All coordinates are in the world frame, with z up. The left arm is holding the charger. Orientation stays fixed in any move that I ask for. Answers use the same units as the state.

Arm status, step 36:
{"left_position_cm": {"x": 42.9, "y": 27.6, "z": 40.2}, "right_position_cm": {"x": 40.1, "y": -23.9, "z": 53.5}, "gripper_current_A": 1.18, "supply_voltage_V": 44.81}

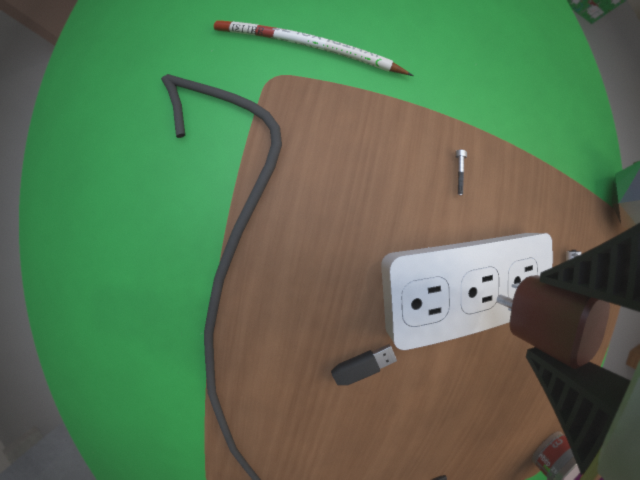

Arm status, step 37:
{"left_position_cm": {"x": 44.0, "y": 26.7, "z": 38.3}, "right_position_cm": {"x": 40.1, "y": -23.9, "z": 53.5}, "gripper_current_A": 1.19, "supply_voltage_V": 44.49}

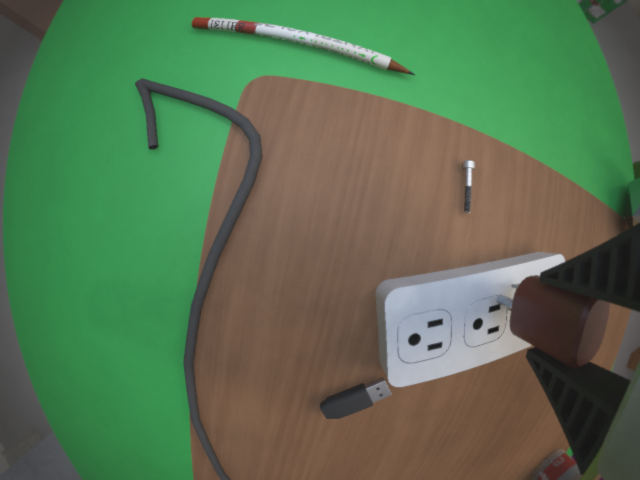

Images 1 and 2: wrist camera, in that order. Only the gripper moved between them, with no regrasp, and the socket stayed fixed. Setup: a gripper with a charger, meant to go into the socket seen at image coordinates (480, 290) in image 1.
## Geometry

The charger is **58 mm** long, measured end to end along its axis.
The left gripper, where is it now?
{"x": 44.0, "y": 26.7, "z": 38.3}

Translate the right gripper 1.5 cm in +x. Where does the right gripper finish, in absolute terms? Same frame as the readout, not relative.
{"x": 41.6, "y": -23.9, "z": 53.5}
